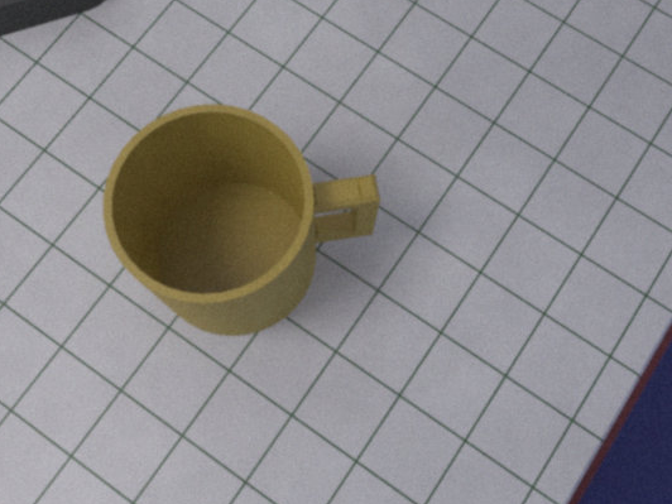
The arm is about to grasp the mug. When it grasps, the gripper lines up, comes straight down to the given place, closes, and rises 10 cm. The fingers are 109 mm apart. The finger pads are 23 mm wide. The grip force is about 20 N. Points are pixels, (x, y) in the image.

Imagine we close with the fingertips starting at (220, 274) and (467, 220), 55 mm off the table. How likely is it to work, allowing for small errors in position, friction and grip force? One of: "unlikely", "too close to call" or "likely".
likely
